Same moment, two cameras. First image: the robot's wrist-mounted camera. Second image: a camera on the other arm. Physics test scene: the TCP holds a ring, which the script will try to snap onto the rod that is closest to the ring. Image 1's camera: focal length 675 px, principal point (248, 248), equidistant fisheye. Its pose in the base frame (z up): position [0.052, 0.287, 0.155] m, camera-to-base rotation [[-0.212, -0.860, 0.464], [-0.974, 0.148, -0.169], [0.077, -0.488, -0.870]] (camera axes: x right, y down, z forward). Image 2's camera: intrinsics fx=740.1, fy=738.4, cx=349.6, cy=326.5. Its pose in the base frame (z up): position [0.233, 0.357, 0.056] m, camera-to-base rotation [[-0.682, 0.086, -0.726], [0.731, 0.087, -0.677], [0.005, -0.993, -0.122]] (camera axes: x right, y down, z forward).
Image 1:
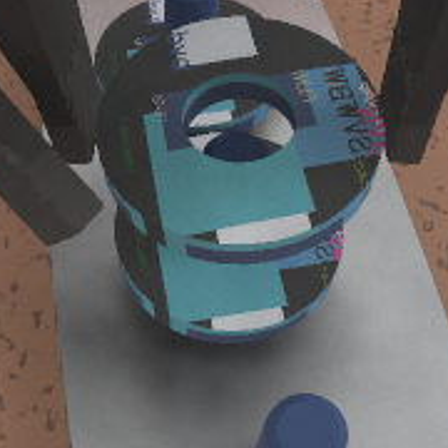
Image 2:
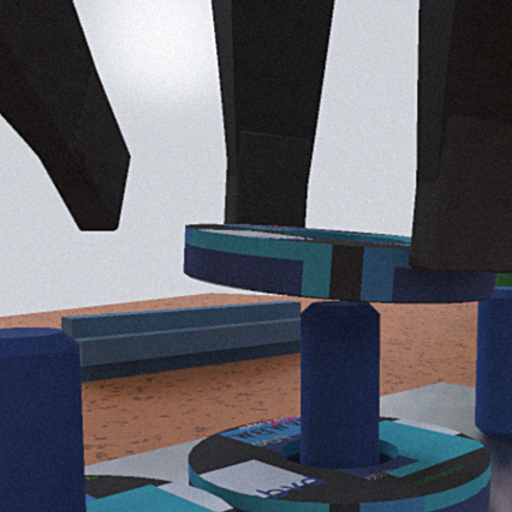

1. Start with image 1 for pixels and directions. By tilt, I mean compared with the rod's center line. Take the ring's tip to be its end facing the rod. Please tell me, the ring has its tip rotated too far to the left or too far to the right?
Too far to the right.

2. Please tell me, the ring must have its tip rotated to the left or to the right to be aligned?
To the left.
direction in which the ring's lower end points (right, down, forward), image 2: [-0.08, 0.98, 0.17]

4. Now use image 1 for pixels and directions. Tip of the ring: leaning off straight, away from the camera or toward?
Away

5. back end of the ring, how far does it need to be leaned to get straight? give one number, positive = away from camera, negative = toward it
+2°
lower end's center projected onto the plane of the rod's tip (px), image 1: (238, 152)
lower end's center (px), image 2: (339, 280)
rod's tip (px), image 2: (340, 303)
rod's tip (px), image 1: (237, 153)
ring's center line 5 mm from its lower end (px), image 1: (239, 125)
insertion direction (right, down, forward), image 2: [-0.01, 0.99, 0.12]
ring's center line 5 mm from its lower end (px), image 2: (341, 253)
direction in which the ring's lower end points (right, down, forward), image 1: [0.00, 0.46, 0.89]
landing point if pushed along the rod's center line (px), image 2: (339, 303)
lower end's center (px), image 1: (240, 140)
